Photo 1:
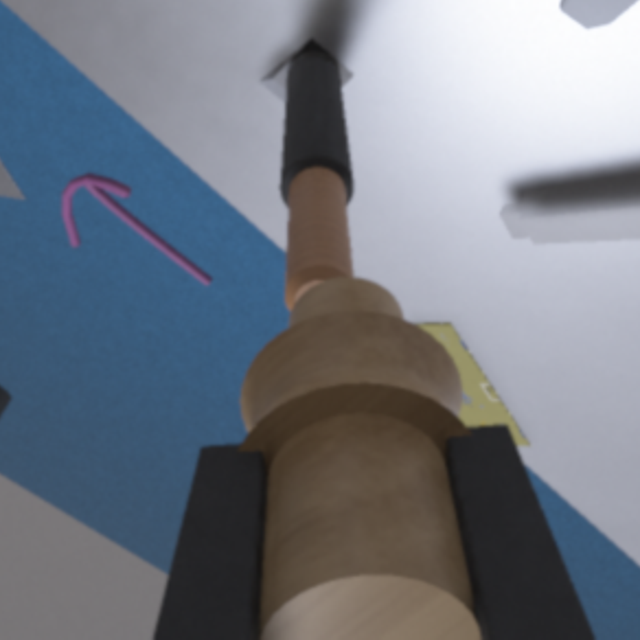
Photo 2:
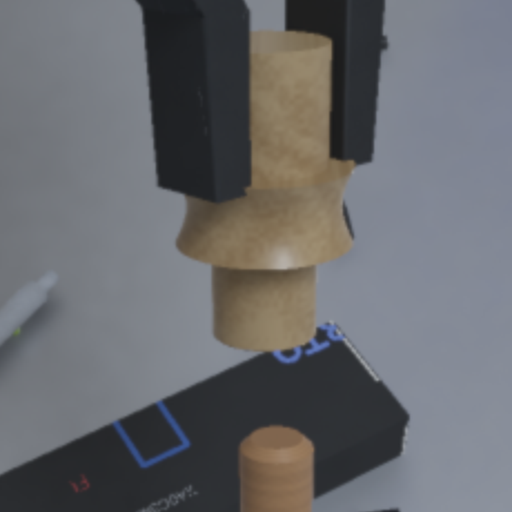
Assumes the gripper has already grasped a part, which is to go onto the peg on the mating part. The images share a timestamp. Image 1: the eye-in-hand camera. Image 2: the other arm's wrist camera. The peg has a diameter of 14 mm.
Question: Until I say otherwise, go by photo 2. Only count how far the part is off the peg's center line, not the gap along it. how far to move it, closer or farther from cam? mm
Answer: closer, 9 mm
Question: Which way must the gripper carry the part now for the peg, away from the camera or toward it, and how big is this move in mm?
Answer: Toward the camera, 9 mm.
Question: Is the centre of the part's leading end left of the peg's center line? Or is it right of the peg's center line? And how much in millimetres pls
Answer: left, 2 mm
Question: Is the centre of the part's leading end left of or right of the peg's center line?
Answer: left
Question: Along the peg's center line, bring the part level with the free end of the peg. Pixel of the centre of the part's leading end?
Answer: (263, 417)
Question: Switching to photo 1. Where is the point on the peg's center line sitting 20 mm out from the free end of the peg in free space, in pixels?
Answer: (322, 373)
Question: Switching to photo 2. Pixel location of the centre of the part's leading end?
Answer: (264, 332)
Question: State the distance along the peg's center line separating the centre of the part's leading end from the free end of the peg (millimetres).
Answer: 18 mm
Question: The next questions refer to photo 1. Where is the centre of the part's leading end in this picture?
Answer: (346, 324)
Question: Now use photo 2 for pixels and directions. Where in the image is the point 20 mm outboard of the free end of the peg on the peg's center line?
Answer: (277, 338)
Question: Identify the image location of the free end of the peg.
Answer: (276, 437)
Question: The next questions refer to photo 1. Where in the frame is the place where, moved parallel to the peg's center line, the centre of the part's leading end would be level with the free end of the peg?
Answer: (341, 264)
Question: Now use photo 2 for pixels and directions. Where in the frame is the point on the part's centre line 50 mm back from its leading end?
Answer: (263, 59)
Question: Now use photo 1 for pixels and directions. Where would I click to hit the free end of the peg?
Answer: (320, 301)
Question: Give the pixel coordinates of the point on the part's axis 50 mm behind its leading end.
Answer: (367, 622)
